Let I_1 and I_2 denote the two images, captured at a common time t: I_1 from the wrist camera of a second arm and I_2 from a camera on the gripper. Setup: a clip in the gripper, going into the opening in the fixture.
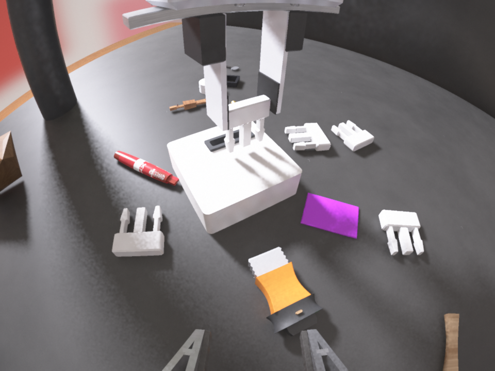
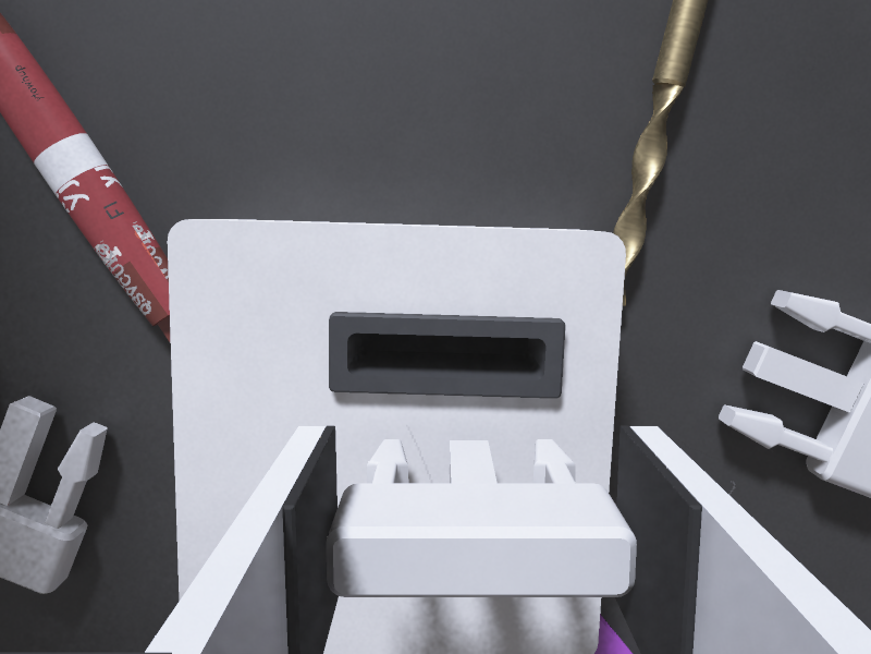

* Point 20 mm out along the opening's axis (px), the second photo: [447, 385]
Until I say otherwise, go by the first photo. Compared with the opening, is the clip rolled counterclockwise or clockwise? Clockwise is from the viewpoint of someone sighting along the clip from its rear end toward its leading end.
Counterclockwise
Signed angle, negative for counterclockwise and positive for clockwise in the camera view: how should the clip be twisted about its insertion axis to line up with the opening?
2°
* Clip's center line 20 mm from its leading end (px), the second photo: [474, 504]
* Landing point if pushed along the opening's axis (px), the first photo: [244, 147]
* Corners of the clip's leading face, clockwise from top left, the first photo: [226, 148], [258, 136], [262, 140], [230, 153]
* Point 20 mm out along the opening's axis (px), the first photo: [229, 116]
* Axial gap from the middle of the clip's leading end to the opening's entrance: 0.28 cm
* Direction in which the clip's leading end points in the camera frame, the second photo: [0.00, -0.15, 0.99]
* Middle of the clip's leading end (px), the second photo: [468, 456]
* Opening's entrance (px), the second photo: [446, 356]
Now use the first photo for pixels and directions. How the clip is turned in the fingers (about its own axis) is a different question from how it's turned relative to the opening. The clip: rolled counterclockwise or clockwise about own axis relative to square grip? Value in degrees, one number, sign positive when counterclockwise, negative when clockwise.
0
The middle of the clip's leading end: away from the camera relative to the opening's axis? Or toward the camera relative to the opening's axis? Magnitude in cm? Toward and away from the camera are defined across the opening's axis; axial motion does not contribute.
Toward, 1.26 cm
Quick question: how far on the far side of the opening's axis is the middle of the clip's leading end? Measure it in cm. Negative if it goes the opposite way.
-1.26
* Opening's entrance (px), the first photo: [229, 137]
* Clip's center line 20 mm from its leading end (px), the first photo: [245, 123]
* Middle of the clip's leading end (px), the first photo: [244, 144]
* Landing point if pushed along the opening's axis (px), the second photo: [467, 450]
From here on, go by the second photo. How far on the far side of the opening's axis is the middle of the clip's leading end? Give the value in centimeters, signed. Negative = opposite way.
+1.72
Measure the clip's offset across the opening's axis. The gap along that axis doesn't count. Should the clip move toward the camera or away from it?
toward
